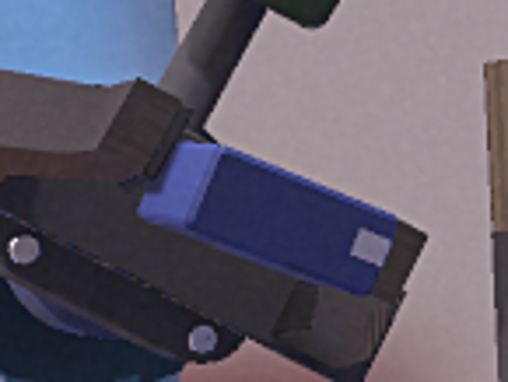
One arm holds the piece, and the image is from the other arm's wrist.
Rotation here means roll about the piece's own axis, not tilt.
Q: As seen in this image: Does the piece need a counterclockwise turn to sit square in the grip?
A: no
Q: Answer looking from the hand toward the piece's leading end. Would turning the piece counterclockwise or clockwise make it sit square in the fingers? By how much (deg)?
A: counterclockwise, 6.8 degrees
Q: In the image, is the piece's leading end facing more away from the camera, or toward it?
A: toward
